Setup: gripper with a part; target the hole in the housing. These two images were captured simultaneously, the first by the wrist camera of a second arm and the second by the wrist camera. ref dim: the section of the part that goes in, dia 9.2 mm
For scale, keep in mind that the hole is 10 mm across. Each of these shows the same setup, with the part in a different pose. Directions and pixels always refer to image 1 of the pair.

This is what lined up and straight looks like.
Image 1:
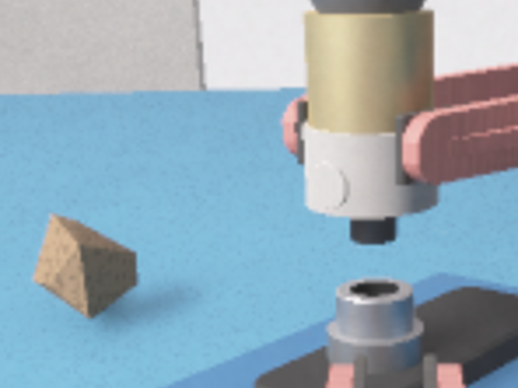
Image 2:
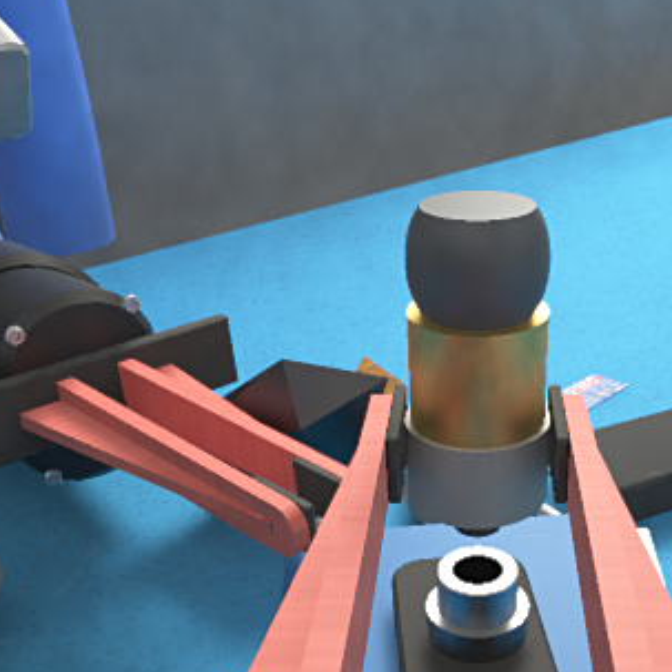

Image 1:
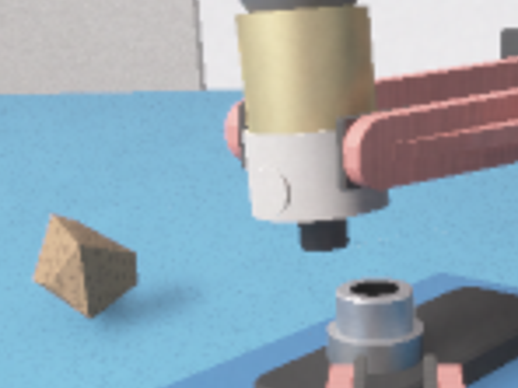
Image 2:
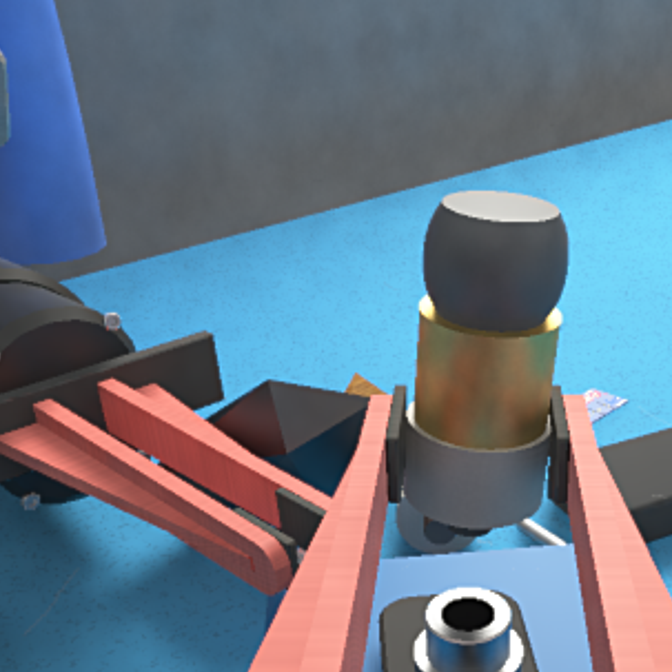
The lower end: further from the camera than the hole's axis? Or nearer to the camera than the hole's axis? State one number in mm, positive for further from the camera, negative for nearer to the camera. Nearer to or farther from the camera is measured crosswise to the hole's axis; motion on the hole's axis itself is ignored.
-8
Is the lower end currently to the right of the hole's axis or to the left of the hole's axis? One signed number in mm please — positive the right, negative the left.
-9
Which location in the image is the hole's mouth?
(374, 288)

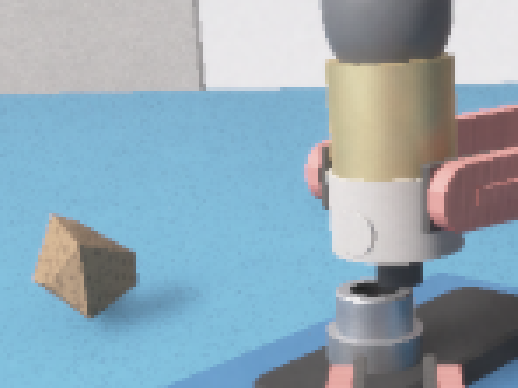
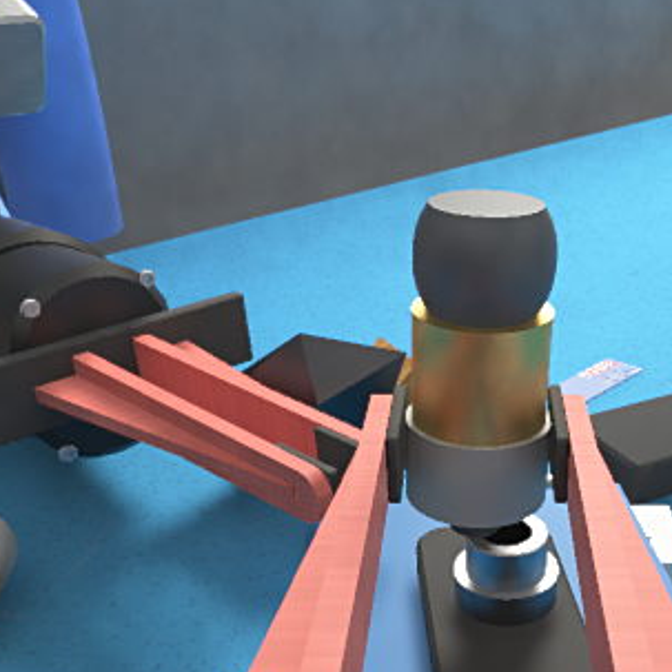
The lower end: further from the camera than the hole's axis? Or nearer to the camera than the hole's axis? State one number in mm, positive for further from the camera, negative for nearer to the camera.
-3
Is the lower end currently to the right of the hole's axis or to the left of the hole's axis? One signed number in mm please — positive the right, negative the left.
5
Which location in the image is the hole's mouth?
(374, 288)

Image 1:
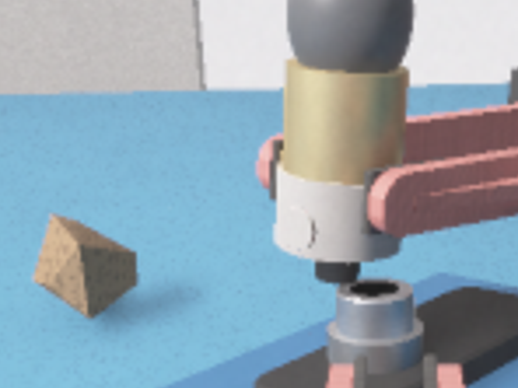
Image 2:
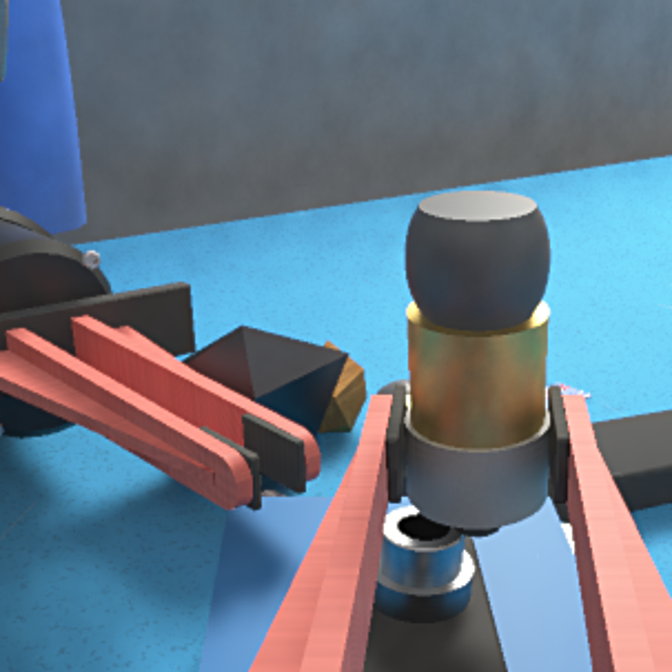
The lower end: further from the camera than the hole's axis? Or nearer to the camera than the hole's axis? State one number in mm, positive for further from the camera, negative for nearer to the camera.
7
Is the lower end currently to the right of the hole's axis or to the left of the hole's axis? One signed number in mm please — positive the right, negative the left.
-8
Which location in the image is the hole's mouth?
(374, 288)
